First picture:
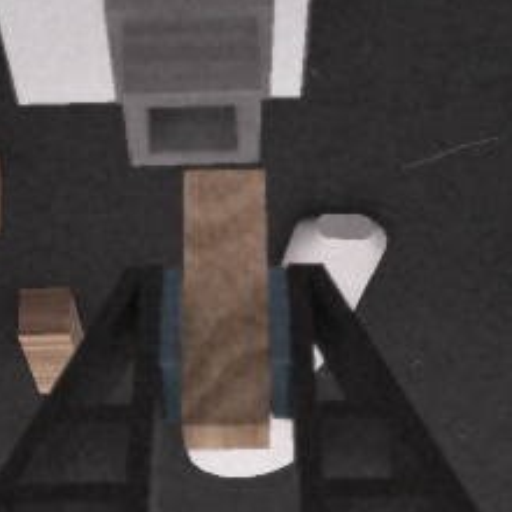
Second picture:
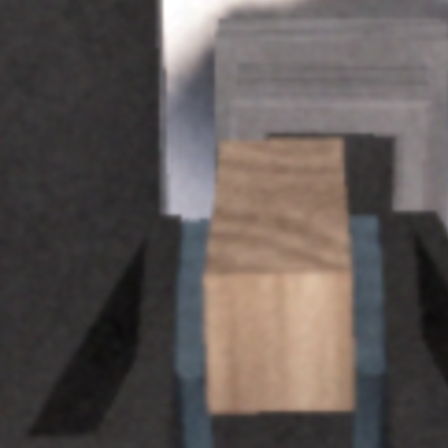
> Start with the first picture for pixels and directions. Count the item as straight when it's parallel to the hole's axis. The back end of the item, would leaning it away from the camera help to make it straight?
No
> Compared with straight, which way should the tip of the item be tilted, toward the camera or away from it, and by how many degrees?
Away from the camera, 3°
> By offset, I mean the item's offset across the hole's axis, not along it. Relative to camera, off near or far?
Far
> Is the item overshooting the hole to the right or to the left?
right
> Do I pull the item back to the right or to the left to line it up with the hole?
left
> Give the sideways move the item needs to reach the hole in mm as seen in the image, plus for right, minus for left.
-3.5 mm
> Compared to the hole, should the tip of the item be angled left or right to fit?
Left.
